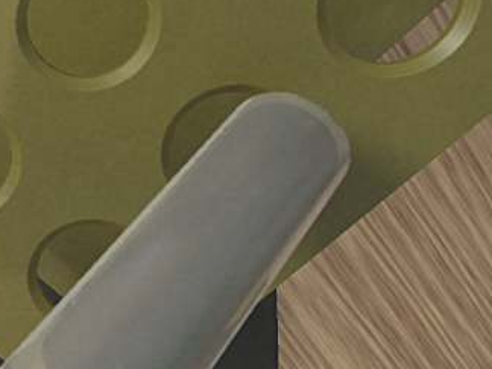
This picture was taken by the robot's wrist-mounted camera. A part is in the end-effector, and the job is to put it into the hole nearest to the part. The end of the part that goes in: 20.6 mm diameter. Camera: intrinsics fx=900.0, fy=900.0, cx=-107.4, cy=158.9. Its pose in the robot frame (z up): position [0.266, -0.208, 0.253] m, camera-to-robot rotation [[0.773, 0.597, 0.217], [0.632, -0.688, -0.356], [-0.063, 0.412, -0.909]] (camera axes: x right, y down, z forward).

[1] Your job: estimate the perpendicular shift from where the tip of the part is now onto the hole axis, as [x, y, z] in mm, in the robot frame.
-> [-1.0, -8.7, -0.1]
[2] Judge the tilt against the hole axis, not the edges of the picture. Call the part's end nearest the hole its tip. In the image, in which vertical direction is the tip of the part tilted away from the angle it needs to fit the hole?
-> Up
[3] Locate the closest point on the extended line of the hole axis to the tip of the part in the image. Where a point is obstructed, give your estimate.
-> (245, 173)
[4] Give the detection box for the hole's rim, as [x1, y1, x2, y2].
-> [172, 95, 296, 207]
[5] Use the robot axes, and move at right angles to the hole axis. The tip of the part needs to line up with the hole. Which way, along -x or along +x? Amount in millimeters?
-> 1.0 mm -x
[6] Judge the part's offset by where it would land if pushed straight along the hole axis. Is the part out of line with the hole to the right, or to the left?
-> right
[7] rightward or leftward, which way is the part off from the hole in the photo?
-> rightward
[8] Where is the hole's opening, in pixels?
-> (233, 152)
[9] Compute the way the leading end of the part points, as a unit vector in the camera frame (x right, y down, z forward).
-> [0.64, -0.49, 0.59]
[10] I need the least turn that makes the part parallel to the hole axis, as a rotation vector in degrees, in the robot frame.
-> [-32, 14, -4]
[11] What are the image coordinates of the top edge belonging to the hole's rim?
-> (240, 95)
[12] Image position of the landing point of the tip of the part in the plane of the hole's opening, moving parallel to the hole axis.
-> (273, 123)
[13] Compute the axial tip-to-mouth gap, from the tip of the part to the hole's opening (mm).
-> 11.6
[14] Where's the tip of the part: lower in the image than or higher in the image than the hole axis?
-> higher
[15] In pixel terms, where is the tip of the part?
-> (288, 143)
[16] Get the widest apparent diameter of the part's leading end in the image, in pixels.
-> 114
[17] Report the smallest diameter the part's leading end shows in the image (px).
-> 89
